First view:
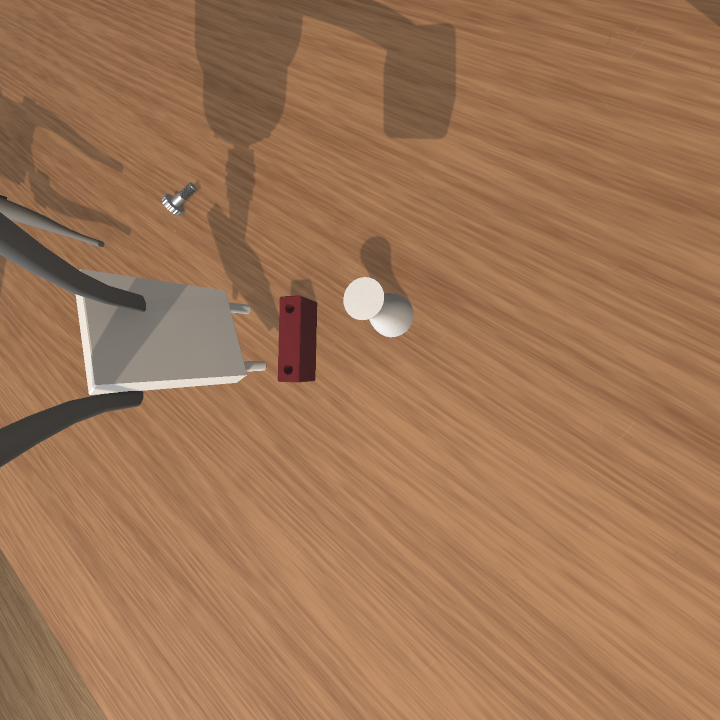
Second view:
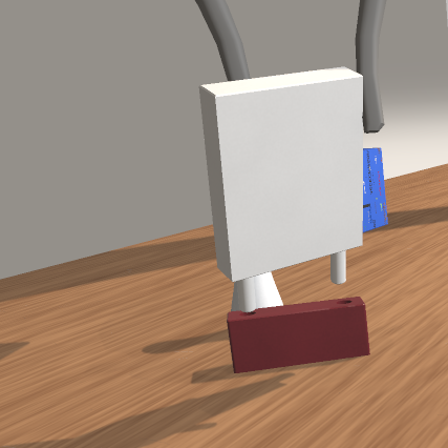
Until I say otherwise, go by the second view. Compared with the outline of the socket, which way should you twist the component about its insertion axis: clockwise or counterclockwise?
Twist it clockwise.
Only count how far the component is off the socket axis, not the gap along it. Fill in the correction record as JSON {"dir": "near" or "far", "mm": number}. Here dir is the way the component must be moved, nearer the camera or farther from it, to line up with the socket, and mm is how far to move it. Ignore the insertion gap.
{"dir": "far", "mm": 15}
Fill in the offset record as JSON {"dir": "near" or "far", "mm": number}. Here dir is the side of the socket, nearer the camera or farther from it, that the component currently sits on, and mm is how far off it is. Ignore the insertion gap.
{"dir": "near", "mm": 15}
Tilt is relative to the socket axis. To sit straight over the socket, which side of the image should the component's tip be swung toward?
Right
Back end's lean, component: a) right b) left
a
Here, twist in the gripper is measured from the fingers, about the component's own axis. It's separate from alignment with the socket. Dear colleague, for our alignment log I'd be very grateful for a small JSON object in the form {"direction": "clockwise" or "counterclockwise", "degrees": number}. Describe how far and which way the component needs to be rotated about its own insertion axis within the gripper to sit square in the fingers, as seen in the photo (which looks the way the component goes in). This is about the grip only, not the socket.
{"direction": "clockwise", "degrees": 24}
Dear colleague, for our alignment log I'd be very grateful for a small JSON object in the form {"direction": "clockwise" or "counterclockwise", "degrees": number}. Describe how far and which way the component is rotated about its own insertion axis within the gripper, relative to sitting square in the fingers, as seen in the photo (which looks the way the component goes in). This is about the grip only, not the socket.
{"direction": "counterclockwise", "degrees": 24}
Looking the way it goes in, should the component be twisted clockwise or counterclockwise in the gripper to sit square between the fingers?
It should be twisted clockwise in the gripper.
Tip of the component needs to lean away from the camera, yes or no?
No
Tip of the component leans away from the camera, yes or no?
Yes
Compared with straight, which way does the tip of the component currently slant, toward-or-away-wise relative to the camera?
Away from the camera
